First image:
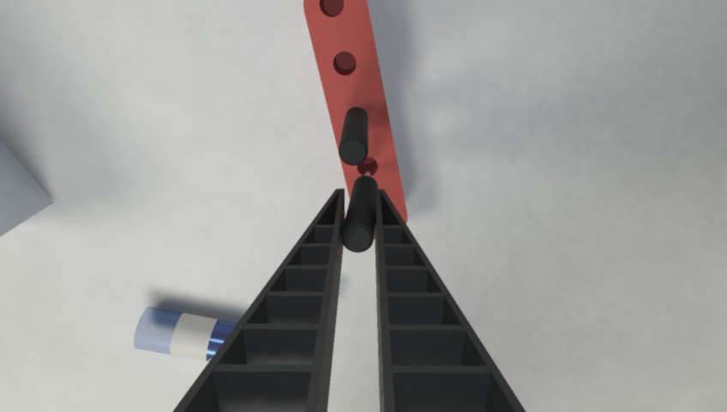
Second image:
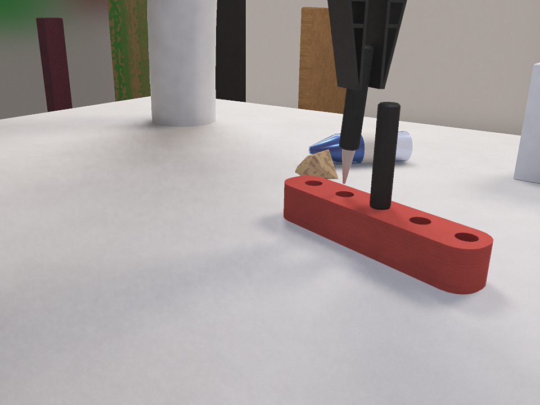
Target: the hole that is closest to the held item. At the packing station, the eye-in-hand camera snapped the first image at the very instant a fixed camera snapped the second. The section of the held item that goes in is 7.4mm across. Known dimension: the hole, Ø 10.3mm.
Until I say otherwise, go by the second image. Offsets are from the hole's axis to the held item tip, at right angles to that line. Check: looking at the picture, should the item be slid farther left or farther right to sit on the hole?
Farther right
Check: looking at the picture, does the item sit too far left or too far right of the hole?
Too far left
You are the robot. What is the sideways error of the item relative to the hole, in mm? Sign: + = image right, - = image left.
-0.8 mm
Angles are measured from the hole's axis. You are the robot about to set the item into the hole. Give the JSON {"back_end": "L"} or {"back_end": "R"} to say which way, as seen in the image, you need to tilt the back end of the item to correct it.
{"back_end": "L"}
